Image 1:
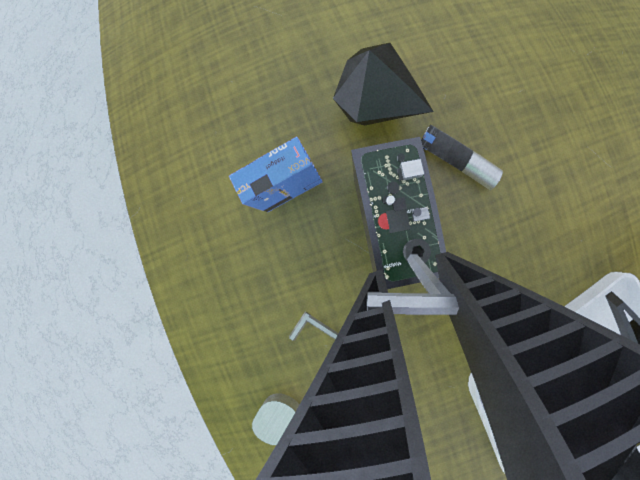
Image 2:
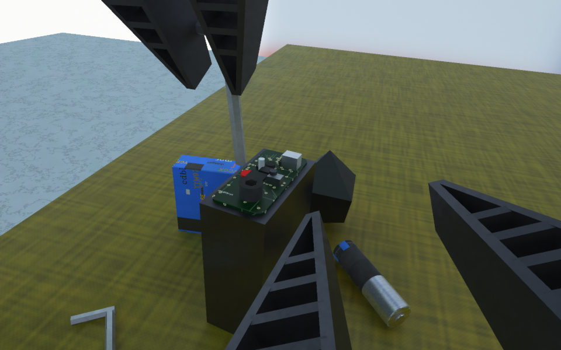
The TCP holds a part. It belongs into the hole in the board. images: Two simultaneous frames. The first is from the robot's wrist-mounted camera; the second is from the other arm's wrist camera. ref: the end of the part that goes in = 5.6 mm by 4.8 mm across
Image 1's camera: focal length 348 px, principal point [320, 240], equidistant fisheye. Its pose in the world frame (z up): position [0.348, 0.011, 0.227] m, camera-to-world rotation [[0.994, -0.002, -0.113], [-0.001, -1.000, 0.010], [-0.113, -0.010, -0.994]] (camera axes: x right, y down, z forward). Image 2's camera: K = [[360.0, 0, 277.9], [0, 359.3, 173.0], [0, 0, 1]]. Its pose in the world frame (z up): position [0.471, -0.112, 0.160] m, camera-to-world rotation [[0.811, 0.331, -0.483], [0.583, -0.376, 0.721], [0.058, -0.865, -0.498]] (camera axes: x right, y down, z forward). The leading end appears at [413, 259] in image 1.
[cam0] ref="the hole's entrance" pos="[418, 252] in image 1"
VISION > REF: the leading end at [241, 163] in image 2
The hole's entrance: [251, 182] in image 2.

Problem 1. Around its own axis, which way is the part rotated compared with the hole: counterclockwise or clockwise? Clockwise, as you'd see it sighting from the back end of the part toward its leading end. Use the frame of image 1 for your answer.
clockwise
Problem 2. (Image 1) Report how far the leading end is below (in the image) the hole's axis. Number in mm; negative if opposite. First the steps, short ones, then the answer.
Leading end at [413, 259], hole at [418, 252]
Gap along the axis ≈ 10.6 mm
Pushed straight in, it lands at [409, 258]
Its miss has a component of 6.5 px toward the bottom of the picture
Scale that way ≈ 2.17 px/mm
Offset = 6.5 / 2.17 = 3.0 mm
Final answer: 3.0
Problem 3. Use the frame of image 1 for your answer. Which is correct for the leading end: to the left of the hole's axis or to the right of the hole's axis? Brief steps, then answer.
Leading end at [413, 259], hole at [418, 252]
Gap along the axis ≈ 10.6 mm
Pushed straight in, it lands at [409, 258]
Its miss has a component of 8.3 px left
Scale that way ≈ 2.12 px/mm
Offset = 8.3 / 2.12 = 3.9 mm
Final answer: left
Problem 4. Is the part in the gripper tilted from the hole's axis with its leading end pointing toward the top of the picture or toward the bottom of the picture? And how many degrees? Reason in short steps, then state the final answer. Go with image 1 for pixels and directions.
Leading end at [413, 259]
50 mm back along its center line: [438, 293]
If it were straight, that would be at [439, 267]
The difference has a component of 25.7 px toward the bottom of the picture
At about 3.43 px/mm, that's 25.7 / 3.43 = 7.5 mm
Its back end leans asin(7.5 / 50) = 9° that way, so its leading end points toward the top of the picture
Final answer: up, 9°
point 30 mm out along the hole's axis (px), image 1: [431, 254]
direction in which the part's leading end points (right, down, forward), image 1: [0.11, -0.14, 0.98]
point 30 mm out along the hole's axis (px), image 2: [252, 125]
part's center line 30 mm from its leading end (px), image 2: [234, 105]
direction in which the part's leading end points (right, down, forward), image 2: [0.03, 0.80, 0.60]
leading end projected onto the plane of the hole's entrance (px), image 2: [241, 182]
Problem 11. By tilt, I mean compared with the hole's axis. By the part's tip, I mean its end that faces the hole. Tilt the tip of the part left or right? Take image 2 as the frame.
Left
